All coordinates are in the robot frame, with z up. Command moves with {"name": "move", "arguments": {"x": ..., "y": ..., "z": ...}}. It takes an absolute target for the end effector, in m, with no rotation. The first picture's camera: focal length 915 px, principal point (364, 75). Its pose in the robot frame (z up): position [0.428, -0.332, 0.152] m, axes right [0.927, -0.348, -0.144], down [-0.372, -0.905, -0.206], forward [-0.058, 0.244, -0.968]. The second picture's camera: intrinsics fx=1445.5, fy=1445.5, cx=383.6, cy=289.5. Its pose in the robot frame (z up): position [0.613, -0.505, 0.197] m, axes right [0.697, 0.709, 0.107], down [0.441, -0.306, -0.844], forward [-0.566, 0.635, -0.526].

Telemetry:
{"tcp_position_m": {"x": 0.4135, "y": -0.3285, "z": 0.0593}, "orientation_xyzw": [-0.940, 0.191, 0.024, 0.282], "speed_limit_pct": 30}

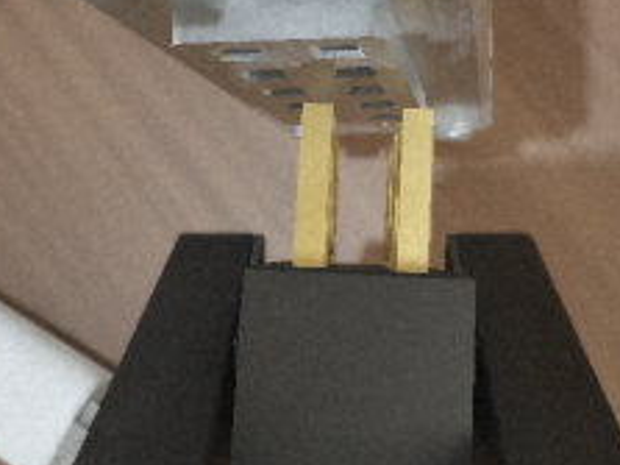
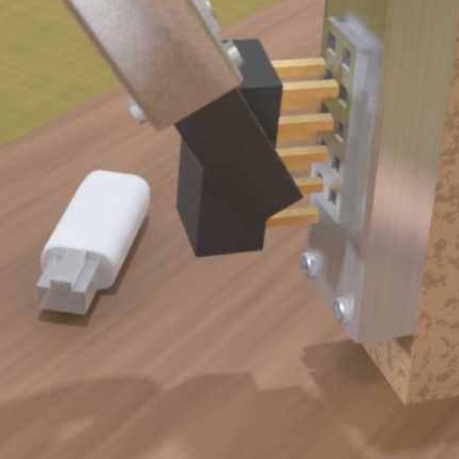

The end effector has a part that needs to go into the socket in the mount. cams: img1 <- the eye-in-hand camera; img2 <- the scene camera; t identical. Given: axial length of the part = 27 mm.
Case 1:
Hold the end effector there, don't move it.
{"name": "move", "arguments": {"x": 0.4135, "y": -0.3285, "z": 0.0593}}
